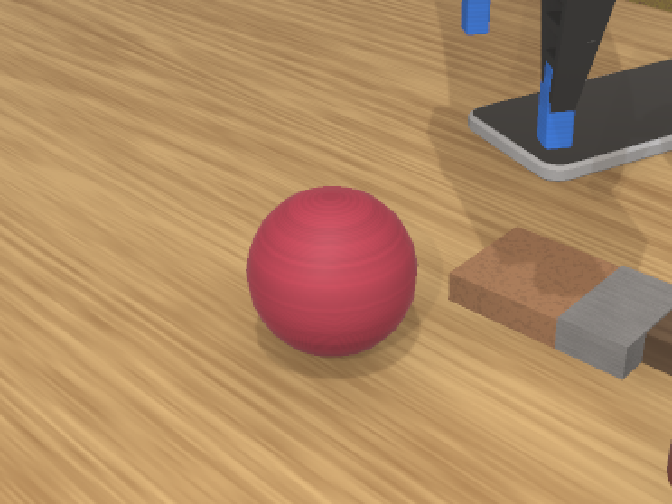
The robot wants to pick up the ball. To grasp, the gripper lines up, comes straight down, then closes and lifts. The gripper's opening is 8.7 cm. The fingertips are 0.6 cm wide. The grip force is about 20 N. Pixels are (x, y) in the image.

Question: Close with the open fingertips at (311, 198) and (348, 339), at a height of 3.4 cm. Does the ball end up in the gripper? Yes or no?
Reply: Yes
